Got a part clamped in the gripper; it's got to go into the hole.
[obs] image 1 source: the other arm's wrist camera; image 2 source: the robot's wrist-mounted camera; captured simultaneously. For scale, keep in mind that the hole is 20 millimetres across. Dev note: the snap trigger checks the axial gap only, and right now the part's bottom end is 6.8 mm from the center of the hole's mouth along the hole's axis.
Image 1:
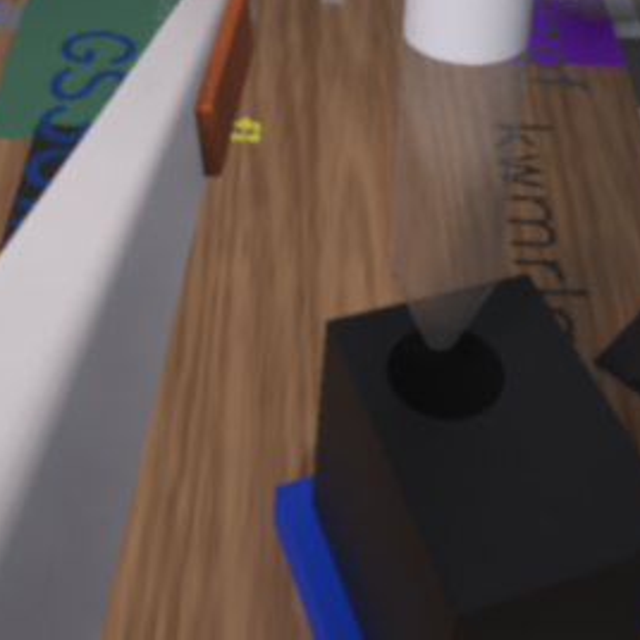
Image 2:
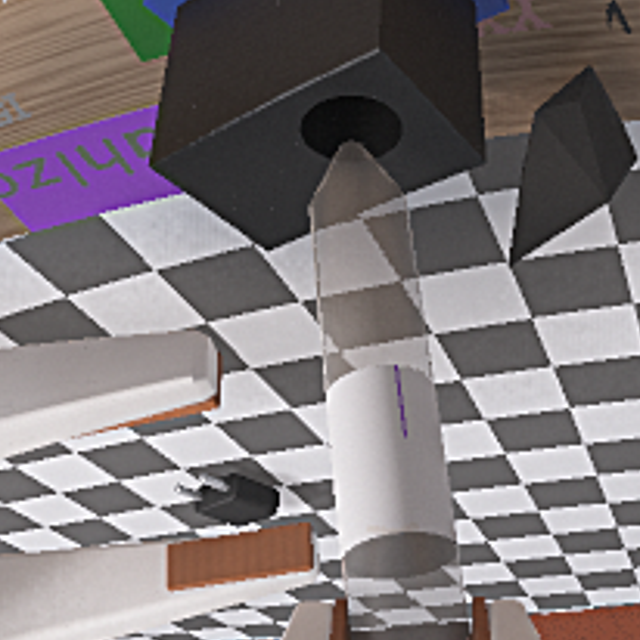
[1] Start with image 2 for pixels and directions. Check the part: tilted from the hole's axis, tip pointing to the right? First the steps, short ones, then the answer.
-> Tip at (350, 148)
50 mm back along its center line: (376, 357)
If it were straight, that would be at (345, 369)
The difference has a component of 30.5 px to the right
At about 6.05 px/mm, that's 30.5 / 6.05 = 5.0 mm
Its tail end leans asin(5.0 / 50) = 6° that way, so its tip points to the left
So: No
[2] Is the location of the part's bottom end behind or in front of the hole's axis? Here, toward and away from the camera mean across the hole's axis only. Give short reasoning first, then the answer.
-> Image 2: tip at (350, 148), hole at (351, 129)
Image 1: tip at (439, 341), hole at (445, 371)
Let g be the gap along the axis, d the offset away from image 2's camera, and s the offset to the right in image 2
s ≈ 0.0 mm
In image 2 it looks 3.8 mm out along the axis: 0.73 g + 0.68 d = 3.8
In image 1 it looks -1.8 mm across the axis (right is positive): 1.0 d + 0.1 s = -1.8
Solving: g = 6.9 mm, d = -1.8 mm
So: In front
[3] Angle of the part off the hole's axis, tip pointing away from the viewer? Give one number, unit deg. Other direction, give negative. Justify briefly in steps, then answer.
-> If it were straight, the part would be seen about 48° from end-on
It's seen about 44° from end-on
Its tail end leans 48 - 44 = 4° toward the viewer, so its tip points away from the viewer
So: 4
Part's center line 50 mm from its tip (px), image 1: (462, 78)
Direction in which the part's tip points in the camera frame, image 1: [-0.07, 0.87, 0.50]
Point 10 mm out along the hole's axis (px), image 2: (350, 166)
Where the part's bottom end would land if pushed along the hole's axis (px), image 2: (351, 123)
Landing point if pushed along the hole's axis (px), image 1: (435, 368)
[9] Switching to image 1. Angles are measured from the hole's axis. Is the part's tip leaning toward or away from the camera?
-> It's leaning toward the camera.
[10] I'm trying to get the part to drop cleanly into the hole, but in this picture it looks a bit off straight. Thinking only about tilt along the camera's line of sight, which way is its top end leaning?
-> Away from the camera
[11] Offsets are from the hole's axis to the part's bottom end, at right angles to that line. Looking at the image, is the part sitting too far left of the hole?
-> Yes
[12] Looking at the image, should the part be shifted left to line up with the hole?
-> No
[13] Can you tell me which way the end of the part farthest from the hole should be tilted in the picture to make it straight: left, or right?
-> Right
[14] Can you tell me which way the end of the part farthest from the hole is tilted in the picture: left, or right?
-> Left
